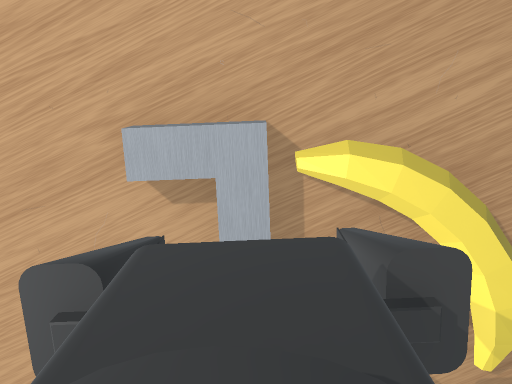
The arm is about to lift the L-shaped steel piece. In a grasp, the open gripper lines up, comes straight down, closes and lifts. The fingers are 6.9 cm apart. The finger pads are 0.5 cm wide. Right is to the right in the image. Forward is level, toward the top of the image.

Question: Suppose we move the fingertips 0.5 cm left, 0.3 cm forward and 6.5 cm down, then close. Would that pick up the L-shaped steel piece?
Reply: Yes

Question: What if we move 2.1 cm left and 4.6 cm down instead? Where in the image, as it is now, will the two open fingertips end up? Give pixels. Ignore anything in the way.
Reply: (142, 211) and (278, 205)

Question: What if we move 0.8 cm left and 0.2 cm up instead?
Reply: (143, 242) and (316, 235)

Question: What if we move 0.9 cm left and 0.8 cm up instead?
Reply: (137, 247) and (316, 239)

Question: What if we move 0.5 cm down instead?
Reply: (167, 236) and (334, 229)
